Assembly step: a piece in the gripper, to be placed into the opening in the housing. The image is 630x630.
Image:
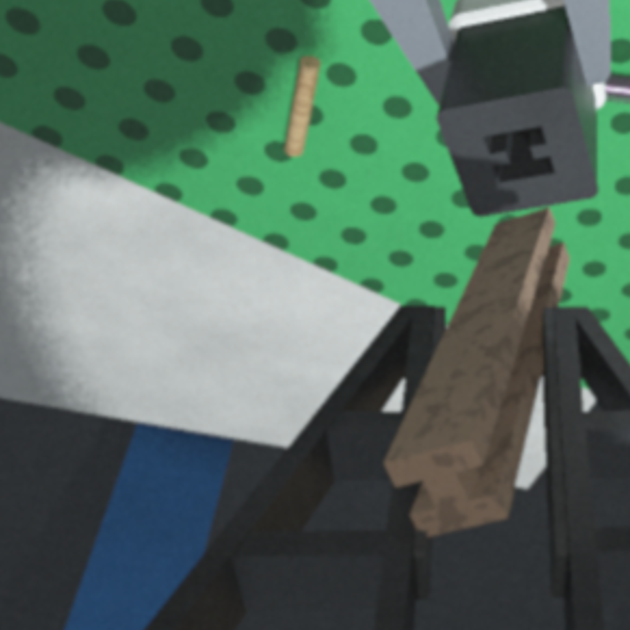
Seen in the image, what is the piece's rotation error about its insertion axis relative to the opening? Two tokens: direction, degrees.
anticlockwise 8.7
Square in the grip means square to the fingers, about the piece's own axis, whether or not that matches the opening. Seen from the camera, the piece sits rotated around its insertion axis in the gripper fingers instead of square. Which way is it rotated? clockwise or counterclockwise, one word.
counterclockwise
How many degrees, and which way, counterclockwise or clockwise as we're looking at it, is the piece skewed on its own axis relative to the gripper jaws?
22.9 degrees counterclockwise
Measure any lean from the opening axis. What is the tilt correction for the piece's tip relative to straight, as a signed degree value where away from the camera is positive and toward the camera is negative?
-16.8°
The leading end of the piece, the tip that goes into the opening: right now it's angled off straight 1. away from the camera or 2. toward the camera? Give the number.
1
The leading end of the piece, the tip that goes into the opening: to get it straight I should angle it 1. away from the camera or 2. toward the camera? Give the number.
2
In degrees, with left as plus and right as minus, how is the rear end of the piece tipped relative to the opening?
+6.6°
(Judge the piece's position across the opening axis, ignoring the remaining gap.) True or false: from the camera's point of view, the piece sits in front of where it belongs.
False
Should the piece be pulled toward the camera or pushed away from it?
pulled
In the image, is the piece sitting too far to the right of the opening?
Yes
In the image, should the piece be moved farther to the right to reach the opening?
No
